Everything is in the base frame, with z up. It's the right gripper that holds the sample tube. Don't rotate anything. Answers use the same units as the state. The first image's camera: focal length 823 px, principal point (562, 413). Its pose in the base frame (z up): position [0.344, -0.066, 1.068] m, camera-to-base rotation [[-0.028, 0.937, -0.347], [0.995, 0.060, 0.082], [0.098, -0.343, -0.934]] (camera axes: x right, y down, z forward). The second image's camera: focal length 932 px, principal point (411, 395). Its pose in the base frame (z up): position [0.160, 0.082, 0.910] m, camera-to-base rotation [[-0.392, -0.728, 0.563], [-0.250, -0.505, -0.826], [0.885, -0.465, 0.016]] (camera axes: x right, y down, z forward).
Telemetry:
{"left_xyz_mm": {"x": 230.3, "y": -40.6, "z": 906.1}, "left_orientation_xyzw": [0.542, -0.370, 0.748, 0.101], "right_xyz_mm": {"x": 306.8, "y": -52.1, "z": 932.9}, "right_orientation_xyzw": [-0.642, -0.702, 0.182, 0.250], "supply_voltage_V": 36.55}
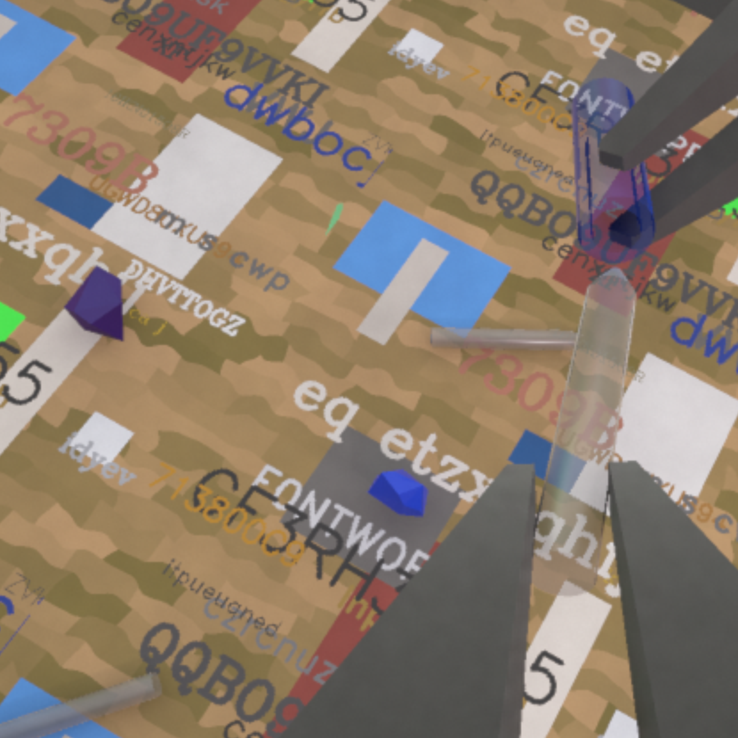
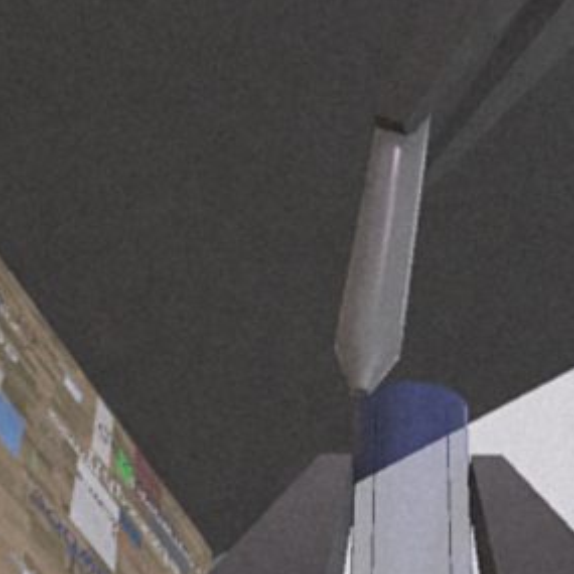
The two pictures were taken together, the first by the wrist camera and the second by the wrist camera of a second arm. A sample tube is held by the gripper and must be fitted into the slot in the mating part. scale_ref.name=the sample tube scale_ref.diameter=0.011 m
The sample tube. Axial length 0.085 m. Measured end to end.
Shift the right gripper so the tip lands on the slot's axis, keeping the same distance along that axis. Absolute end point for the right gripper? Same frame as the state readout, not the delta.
{"x": 303.4, "y": -52.9, "z": 940.5}
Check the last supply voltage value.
36.55 V
